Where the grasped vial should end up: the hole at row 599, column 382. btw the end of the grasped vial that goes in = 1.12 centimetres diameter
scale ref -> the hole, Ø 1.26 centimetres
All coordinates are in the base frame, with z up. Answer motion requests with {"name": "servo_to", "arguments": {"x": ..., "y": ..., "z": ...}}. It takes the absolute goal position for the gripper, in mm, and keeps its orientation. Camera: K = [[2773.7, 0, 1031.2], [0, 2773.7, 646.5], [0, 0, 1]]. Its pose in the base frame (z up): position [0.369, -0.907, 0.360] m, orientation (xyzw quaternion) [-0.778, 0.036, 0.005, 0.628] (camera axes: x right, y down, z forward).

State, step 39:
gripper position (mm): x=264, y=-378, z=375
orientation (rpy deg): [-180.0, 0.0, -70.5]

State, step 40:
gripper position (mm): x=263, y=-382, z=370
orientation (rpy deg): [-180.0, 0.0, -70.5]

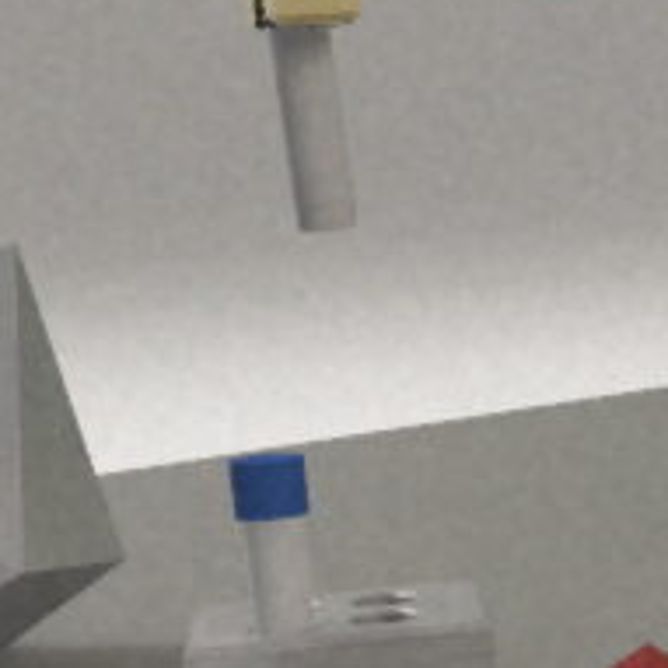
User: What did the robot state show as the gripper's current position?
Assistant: x=263, y=-382, z=370
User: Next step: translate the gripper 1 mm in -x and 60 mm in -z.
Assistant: {"name": "servo_to", "arguments": {"x": 262, "y": -382, "z": 310}}
